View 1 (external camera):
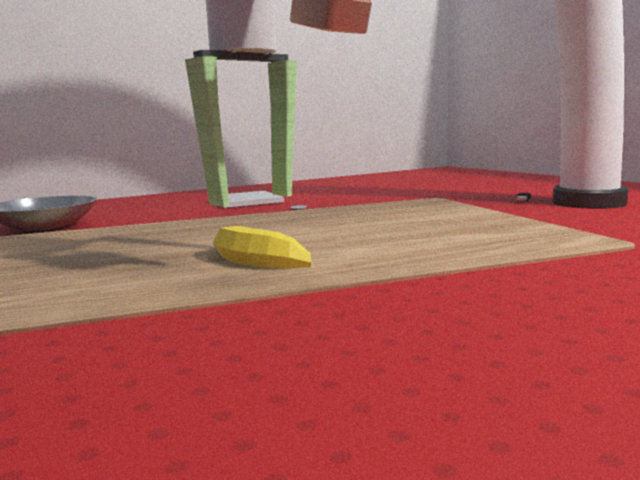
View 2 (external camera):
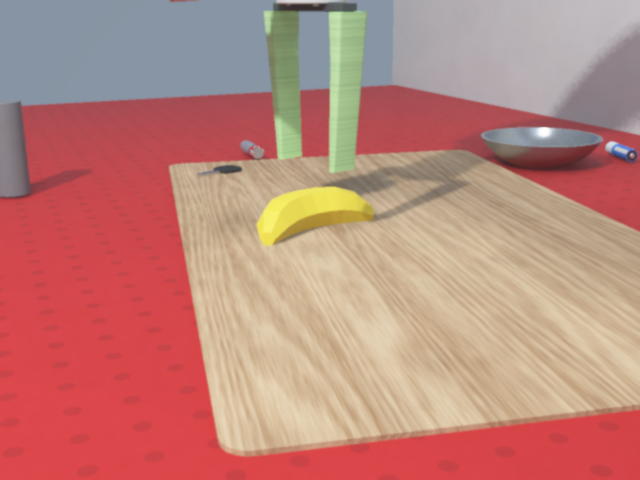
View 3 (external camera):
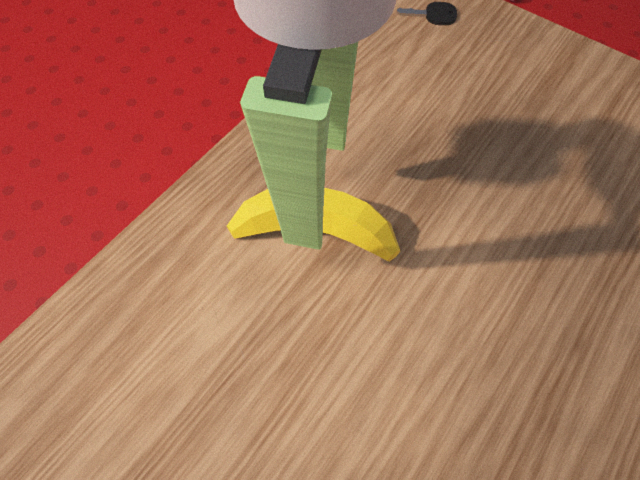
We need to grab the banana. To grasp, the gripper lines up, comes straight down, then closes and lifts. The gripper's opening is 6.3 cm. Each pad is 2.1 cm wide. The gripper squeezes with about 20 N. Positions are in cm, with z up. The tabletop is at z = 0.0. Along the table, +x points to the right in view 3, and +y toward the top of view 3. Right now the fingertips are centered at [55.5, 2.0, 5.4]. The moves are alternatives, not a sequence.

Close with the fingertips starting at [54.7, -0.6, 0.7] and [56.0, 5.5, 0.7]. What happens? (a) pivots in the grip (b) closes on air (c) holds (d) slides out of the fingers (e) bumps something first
c

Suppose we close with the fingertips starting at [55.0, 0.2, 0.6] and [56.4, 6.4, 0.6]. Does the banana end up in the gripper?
Yes

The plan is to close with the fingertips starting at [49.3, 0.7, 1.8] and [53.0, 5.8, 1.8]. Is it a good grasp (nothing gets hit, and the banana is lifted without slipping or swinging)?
No

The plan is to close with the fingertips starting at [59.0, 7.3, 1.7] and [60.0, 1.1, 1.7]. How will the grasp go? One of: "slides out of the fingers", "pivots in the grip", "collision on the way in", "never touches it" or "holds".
collision on the way in

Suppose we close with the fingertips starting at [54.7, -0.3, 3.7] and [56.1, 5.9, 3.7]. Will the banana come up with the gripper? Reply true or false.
false
